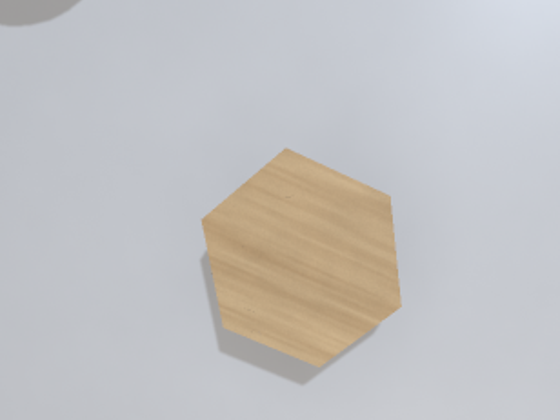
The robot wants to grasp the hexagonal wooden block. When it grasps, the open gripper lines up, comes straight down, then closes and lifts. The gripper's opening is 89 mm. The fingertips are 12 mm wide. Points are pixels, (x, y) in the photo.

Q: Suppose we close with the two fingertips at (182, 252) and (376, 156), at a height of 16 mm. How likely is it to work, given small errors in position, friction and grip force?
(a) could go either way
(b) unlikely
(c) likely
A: a
